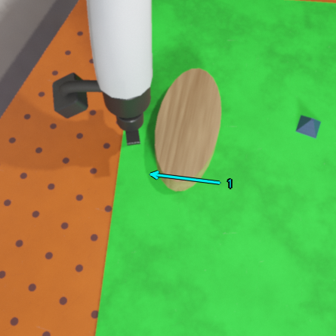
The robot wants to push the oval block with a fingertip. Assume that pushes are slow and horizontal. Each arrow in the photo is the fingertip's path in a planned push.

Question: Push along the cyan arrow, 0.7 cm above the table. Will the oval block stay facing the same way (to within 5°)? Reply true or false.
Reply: false

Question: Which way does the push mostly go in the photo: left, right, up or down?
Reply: left

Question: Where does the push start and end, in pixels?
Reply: From (219, 182) to (151, 174)
